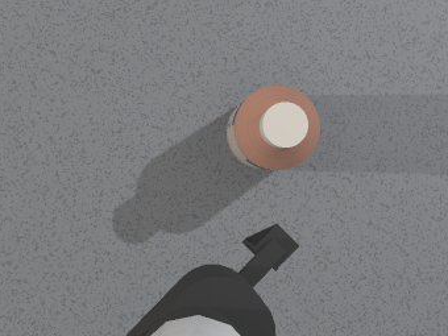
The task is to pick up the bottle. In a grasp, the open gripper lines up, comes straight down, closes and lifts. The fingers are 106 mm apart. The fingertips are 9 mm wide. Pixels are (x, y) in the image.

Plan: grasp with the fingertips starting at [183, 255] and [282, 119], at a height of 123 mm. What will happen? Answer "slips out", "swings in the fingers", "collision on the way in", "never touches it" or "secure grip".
collision on the way in
